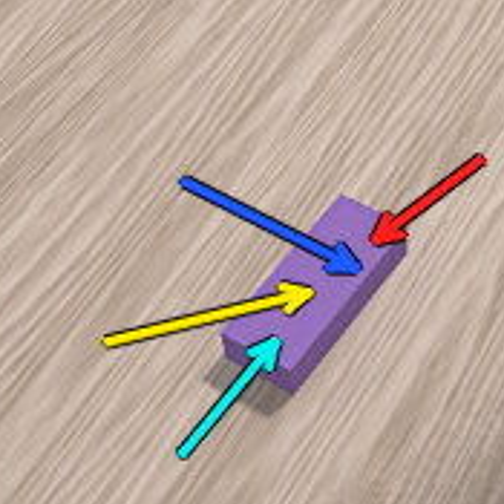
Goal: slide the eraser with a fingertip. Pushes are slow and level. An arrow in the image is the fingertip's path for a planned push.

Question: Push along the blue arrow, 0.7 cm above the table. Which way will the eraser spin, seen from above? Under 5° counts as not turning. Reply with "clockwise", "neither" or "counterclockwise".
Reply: clockwise
